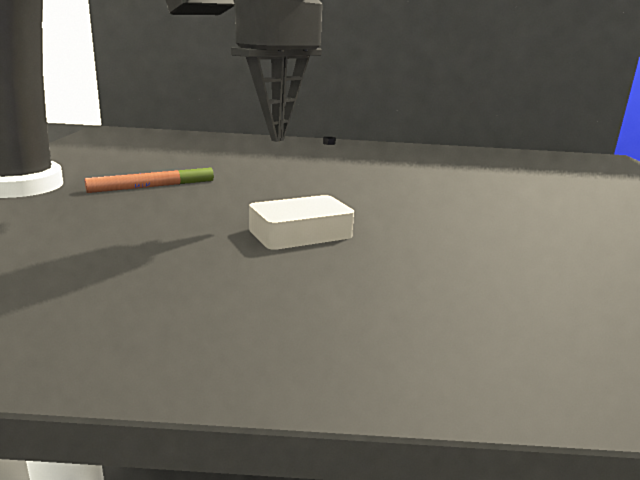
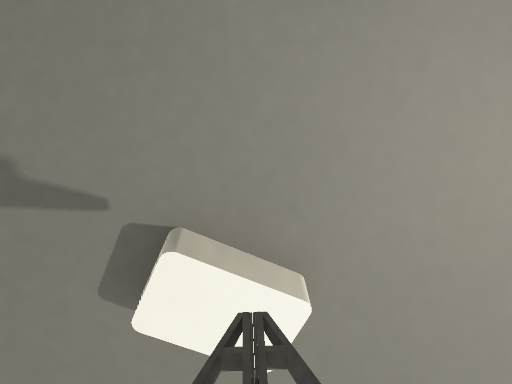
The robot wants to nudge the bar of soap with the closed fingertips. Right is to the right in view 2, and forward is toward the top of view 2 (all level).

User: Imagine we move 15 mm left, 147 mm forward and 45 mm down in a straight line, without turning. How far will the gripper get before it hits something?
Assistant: All the way
